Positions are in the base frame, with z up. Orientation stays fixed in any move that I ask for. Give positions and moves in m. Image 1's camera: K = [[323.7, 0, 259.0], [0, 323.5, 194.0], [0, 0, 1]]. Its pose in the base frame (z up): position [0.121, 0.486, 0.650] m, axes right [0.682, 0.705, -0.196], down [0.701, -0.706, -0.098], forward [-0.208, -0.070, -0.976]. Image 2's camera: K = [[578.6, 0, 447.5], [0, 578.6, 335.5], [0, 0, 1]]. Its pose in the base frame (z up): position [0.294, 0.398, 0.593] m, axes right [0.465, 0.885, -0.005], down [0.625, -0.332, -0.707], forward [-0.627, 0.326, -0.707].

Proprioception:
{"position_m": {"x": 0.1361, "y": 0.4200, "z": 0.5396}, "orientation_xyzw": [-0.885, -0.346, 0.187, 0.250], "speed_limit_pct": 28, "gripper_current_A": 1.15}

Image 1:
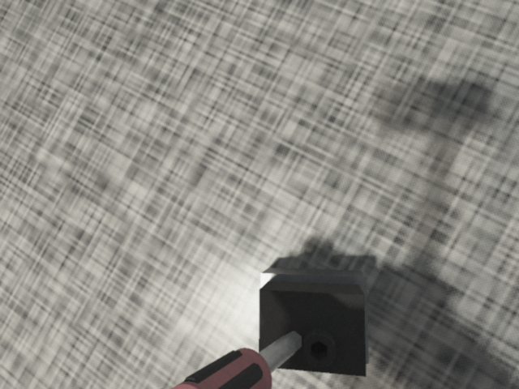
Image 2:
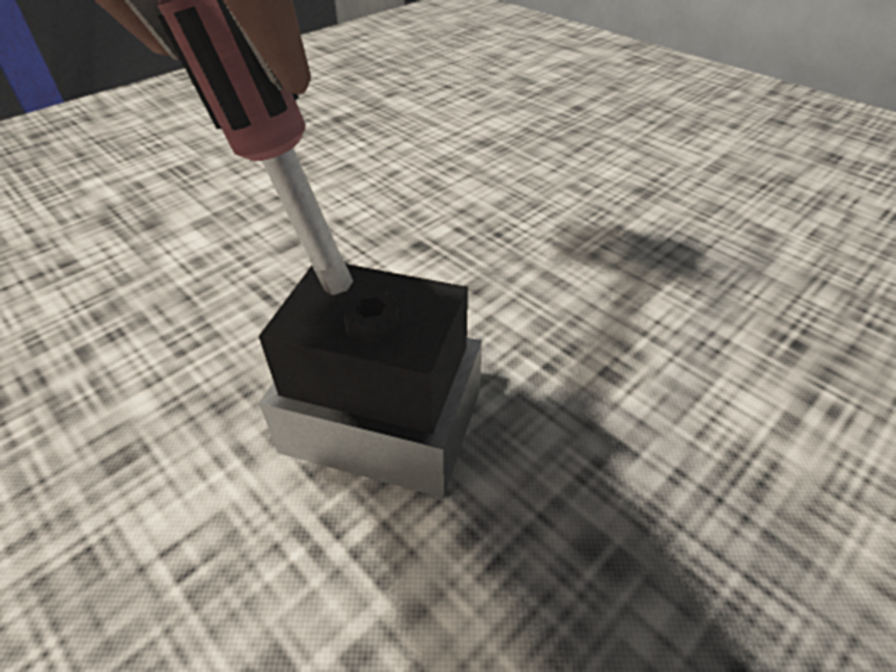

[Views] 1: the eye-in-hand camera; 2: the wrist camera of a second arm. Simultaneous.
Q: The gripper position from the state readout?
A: {"x": 0.1361, "y": 0.4200, "z": 0.5396}
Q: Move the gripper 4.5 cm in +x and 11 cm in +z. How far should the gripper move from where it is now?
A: {"x": 0.0450, "y": 0.0000, "z": 0.1100}
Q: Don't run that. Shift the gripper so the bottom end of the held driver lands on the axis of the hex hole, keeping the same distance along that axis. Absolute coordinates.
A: {"x": 0.1483, "y": 0.4255, "z": 0.5396}
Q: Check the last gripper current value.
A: 1.15 A
